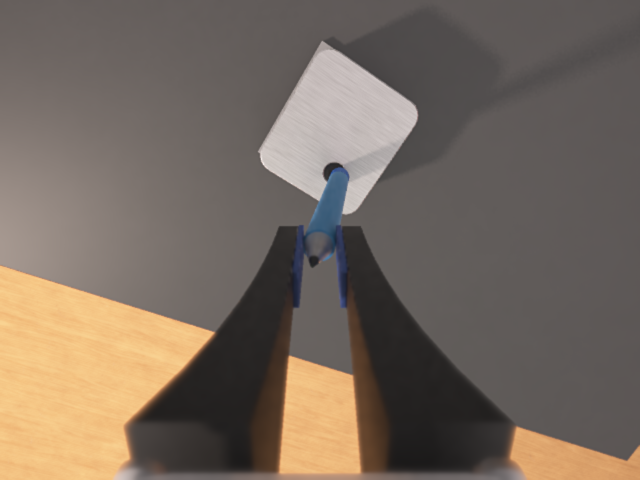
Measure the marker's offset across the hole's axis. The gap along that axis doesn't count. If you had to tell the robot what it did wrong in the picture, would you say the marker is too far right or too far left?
I'd say it's too far right.
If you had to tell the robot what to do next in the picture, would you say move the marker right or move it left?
I'd say move it left.
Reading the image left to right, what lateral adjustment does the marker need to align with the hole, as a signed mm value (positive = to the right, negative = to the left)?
-3 mm
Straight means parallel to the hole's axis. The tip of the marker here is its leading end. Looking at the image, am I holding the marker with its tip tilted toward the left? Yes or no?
No
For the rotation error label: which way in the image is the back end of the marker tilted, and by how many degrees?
Left, 6°
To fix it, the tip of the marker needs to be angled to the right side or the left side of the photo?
It needs to be angled to the left side.
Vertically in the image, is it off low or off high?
Low
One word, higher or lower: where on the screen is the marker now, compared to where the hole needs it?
lower
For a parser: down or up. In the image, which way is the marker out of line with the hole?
down
